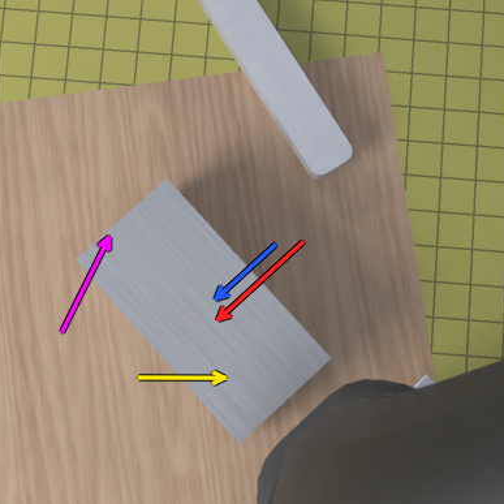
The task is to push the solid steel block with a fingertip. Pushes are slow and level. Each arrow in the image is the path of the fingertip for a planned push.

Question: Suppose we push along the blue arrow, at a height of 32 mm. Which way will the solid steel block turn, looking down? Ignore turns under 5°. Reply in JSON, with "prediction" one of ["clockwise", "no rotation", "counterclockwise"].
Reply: {"prediction": "no rotation"}
